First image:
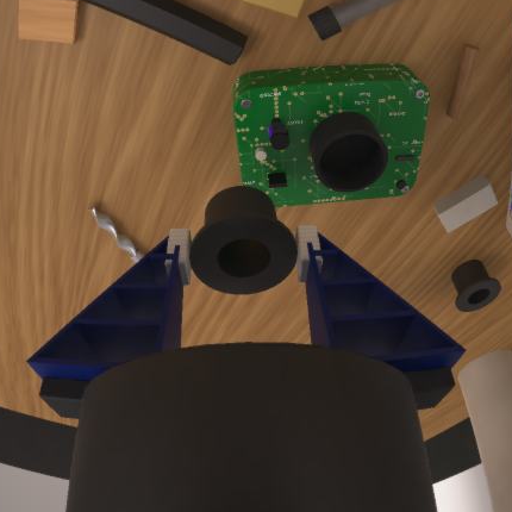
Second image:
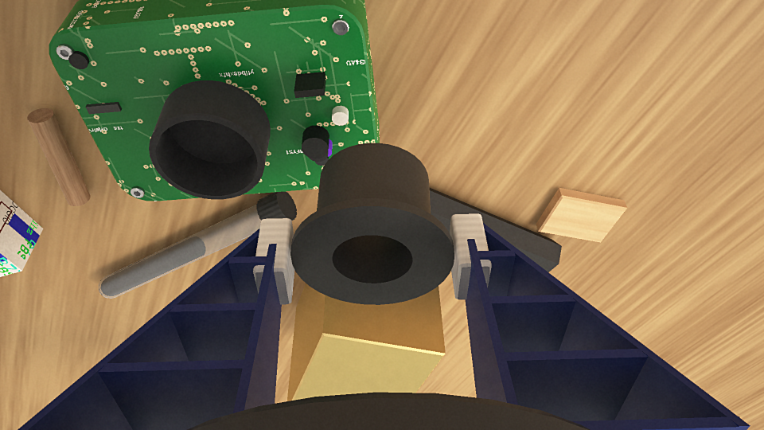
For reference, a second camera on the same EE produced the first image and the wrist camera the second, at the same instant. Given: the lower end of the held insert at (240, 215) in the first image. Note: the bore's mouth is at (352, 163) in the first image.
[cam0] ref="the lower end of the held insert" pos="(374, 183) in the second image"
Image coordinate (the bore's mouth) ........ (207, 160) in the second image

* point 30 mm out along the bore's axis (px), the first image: (372, 214)
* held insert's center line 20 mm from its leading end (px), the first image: (243, 254)
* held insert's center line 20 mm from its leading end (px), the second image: (372, 252)
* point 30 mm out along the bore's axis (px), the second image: (183, 247)
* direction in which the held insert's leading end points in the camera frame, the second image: [0.01, -0.76, 0.65]
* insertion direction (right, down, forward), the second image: [-0.02, -0.72, 0.70]
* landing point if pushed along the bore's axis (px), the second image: (373, 132)
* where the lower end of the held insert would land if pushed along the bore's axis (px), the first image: (239, 183)

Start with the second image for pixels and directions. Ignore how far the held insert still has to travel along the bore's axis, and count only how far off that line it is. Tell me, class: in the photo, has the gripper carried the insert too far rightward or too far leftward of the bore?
It has carried it too far rightward.

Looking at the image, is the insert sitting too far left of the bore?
No

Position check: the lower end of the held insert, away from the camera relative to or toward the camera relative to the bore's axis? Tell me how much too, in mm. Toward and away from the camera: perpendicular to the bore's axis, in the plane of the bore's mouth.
toward, 17.6 mm

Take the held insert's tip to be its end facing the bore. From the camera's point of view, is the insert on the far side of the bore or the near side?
The near side

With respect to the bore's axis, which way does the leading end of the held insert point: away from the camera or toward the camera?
toward

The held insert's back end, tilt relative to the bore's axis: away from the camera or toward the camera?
away
